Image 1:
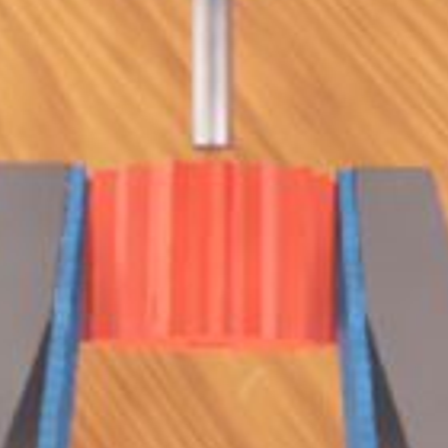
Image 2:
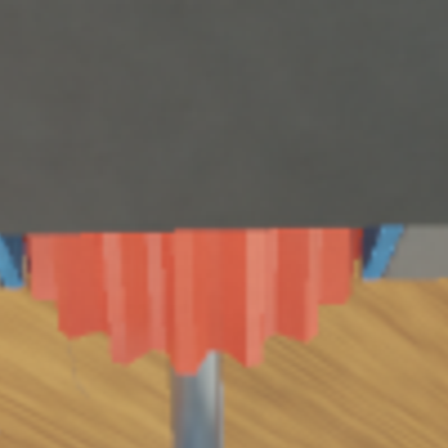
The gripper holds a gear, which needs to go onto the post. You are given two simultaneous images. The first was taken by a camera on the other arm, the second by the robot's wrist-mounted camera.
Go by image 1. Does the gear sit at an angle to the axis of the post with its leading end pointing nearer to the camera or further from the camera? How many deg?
0°

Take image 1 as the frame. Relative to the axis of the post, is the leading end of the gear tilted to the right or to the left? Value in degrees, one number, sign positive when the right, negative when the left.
+1

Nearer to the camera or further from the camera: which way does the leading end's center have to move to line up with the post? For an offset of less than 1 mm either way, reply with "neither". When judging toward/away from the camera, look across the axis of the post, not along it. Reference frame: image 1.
Nearer

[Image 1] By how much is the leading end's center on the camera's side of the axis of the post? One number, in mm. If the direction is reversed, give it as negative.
-1.5
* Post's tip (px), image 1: x=212, y=147
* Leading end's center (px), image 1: x=211, y=181
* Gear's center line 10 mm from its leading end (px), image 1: x=210, y=266
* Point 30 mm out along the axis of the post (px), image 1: x=210, y=408
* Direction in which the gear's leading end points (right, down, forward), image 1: [0.01, -0.96, 0.29]
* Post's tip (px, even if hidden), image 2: x=192, y=292
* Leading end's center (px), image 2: x=192, y=250
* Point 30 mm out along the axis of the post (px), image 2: x=183, y=25
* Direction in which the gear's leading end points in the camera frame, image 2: [0.02, 0.68, 0.74]
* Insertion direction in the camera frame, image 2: [0.03, 0.67, 0.74]
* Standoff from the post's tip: 3.8 mm
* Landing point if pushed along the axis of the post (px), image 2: x=193, y=280
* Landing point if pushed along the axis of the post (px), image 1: x=211, y=149

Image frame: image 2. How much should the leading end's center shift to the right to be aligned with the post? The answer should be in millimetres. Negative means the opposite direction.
-0.1

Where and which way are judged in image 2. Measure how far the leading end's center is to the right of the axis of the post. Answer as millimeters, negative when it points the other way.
+0.1
